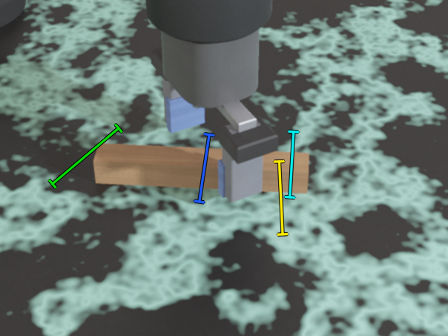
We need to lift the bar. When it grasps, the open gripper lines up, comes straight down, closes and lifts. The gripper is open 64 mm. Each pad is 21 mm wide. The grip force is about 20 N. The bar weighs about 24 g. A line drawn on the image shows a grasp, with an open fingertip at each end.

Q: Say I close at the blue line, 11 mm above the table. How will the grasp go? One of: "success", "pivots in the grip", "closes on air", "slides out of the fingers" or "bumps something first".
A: success
